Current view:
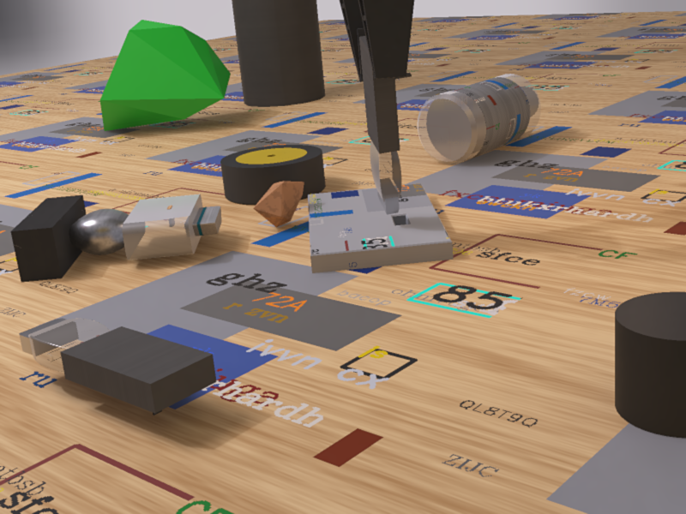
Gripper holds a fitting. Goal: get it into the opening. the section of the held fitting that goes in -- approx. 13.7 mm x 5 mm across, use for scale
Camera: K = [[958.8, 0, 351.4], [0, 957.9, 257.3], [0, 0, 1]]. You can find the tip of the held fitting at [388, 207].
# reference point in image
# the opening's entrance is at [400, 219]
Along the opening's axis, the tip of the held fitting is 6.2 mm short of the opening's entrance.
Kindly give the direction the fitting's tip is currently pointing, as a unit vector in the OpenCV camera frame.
[0.09, 0.86, 0.50]

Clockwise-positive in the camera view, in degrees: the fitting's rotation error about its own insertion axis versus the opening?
-7.3°

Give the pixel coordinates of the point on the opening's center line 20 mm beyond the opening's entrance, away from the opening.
[396, 168]

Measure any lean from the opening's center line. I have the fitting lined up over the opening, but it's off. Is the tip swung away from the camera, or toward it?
Away from the camera.

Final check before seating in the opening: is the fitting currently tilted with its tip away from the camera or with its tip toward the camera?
It is tilted with its tip 11.7° away from the camera.

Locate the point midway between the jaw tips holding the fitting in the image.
[382, 79]

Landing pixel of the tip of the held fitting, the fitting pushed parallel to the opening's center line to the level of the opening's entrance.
[390, 222]

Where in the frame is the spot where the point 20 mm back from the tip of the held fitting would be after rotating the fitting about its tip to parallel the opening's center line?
[384, 154]

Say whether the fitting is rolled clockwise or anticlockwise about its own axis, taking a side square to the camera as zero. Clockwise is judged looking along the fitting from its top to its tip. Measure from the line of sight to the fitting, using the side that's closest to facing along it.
anticlockwise

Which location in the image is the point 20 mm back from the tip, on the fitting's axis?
[384, 158]
